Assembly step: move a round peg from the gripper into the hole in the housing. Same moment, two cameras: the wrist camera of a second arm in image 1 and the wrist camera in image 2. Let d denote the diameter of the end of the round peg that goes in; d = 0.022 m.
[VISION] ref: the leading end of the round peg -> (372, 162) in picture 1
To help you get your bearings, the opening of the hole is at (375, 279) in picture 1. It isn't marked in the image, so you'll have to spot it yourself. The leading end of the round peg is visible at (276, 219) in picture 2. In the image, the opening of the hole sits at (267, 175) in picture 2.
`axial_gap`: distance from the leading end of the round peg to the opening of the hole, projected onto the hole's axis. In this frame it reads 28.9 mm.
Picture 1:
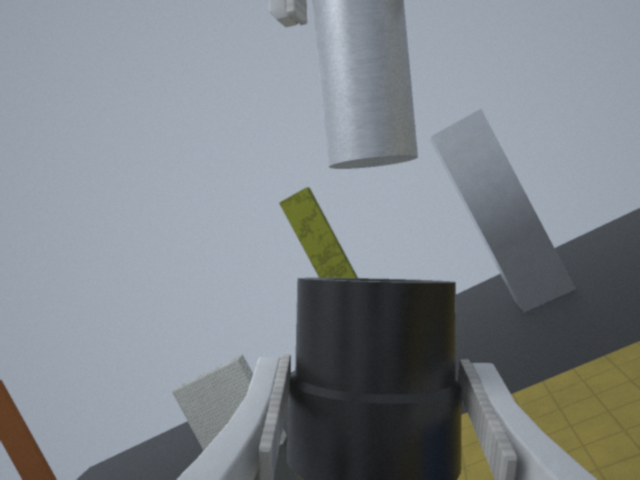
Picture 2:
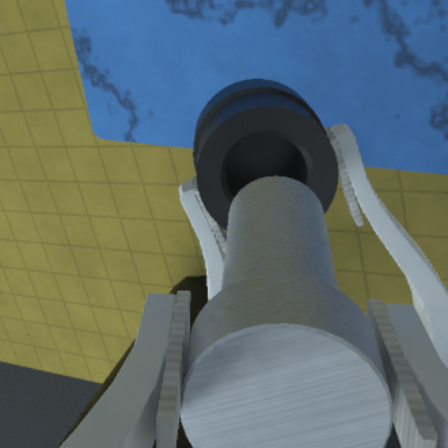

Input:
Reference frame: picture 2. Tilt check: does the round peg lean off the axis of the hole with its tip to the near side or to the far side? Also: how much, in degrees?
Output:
near side, 6°
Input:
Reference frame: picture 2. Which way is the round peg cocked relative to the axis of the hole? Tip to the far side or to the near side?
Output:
near side
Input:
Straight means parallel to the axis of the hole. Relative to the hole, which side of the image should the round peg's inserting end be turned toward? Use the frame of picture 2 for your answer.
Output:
Left
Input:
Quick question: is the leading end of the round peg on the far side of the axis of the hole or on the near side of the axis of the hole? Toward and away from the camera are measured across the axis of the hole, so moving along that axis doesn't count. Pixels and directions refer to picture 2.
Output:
far side
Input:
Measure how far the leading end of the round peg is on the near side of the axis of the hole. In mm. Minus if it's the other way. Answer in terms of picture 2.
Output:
-2.1
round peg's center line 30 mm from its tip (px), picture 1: (361, 40)
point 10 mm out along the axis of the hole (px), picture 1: (375, 239)
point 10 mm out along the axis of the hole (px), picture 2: (270, 186)
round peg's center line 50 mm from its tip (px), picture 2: (282, 358)
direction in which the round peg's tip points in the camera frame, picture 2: [0.12, -0.32, 0.94]
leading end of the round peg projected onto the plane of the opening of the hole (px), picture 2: (265, 184)
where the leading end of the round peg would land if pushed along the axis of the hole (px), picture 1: (371, 279)
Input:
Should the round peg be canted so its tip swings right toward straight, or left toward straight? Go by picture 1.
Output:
Left
